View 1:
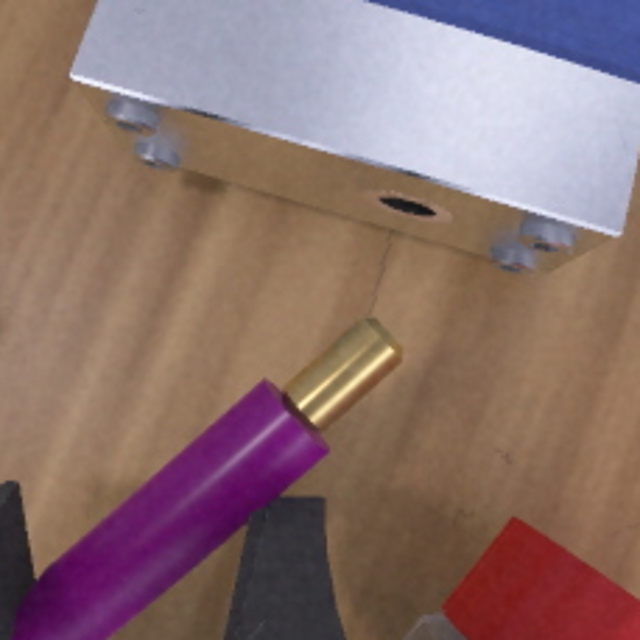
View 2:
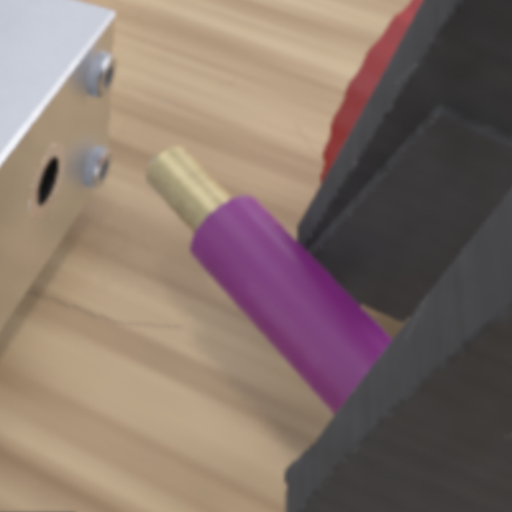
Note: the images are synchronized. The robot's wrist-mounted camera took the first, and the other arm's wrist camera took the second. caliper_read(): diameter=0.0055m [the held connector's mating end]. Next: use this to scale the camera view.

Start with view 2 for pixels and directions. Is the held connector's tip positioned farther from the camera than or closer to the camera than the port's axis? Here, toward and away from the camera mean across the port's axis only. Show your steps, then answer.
View 2: tip at (162, 161), port at (47, 181)
View 1: tip at (388, 333), port at (407, 206)
Let g be the gap along the axis, d the offset away from view 2's camera, and s the offset downward in view 2
s ≈ -6.0 mm
In view 2 it looks 11.2 mm out along the axis: 0.95 g + 0.31 d + 0.01 s = 11.2
In view 1 it looks 1.4 mm across the axis (right is positive): 0.69 d - 0.73 s = 1.4
Solving: g = 13.3 mm, d = -4.3 mm
Final answer: closer
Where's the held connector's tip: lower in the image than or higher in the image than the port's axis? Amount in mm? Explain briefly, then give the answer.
Tip at (162, 161), port at (47, 181)
Gap along the axis ≈ 13.2 mm
Pushed straight in, it lands at (52, 126)
Its miss has a component of 53.2 px up in the image
Scale that way ≈ 8.82 px/mm
Offset = 53.2 / 8.82 = 6.0 mm
Final answer: higher, 6.0 mm
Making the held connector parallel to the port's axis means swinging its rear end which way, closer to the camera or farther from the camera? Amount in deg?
farther, 21°
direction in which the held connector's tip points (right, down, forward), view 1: [0.74, -0.66, 0.09]
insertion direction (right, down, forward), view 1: [0.27, -0.94, 0.21]
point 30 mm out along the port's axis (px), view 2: (300, 265)
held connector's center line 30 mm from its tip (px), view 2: (347, 360)
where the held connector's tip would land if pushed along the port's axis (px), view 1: (427, 193)
